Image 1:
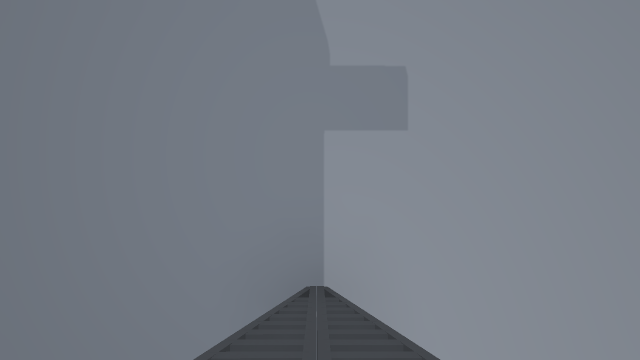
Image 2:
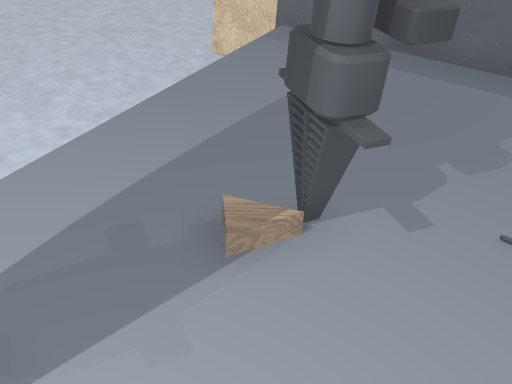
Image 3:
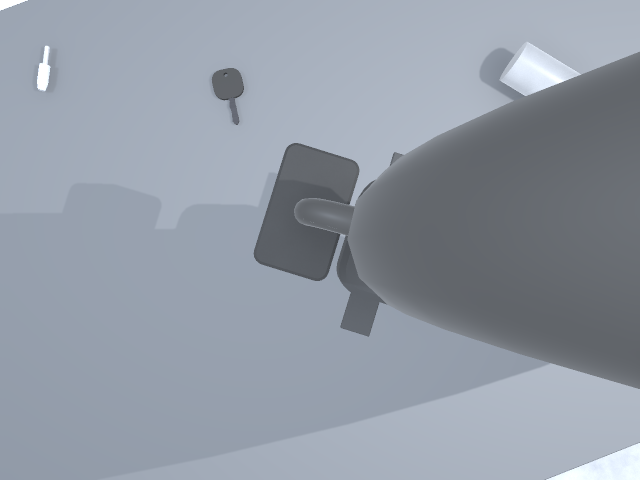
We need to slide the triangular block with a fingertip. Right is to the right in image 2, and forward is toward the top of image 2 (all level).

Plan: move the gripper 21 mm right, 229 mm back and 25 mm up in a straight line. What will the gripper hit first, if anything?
The triangular block
